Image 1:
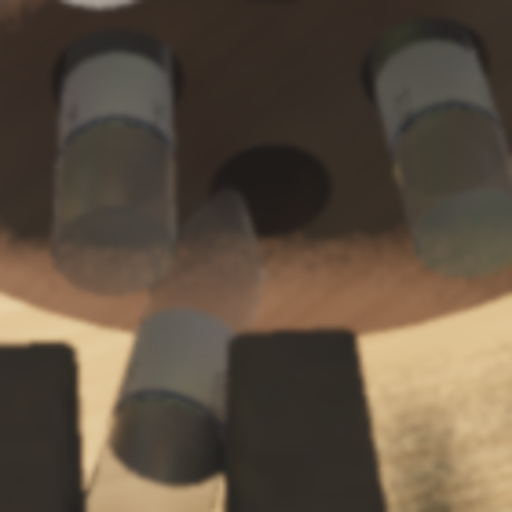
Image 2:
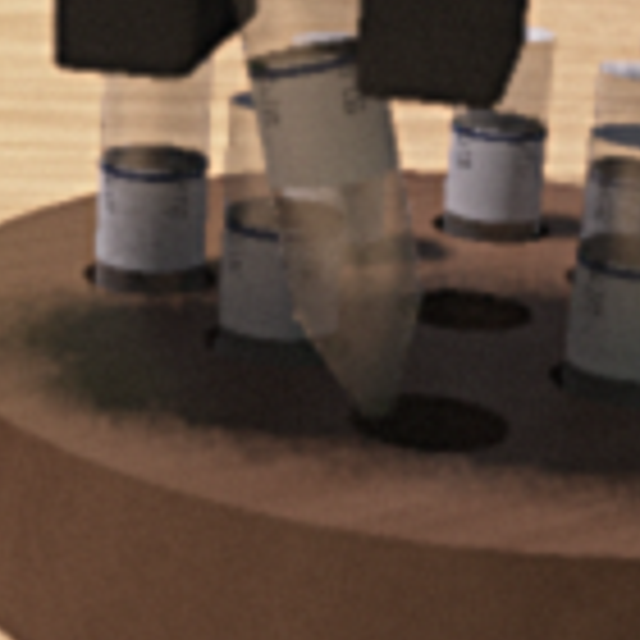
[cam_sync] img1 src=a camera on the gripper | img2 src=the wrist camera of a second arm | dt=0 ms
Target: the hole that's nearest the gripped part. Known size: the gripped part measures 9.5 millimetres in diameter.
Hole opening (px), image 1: (270, 191)
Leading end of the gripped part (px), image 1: (229, 198)
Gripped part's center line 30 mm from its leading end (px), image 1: (156, 480)
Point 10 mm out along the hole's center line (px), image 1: (279, 273)
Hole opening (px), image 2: (429, 422)
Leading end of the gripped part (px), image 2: (377, 411)
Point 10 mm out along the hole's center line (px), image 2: (440, 292)
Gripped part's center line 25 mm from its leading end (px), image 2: (317, 77)
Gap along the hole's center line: 0.4 mm
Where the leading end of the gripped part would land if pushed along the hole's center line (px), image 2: (377, 417)
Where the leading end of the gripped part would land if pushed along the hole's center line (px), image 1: (229, 195)
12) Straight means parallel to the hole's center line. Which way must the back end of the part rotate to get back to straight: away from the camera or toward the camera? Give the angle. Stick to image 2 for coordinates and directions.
Toward the camera, 3°
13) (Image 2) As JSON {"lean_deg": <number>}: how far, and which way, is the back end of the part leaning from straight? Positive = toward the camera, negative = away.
{"lean_deg": -3}
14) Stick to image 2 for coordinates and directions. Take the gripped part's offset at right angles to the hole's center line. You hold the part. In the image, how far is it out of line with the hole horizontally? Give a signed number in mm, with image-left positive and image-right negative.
+3.9 mm
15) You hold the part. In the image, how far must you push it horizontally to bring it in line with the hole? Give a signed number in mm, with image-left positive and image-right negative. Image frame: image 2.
-3.9 mm
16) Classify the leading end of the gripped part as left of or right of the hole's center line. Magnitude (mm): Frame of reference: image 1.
Left, 3.9 mm
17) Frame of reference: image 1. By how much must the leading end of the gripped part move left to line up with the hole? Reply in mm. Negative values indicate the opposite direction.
-3.9
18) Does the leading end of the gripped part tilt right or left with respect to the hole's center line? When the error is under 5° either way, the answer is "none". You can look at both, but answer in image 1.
Right
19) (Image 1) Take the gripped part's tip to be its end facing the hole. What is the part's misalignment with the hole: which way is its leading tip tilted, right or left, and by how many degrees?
Right, 14 degrees
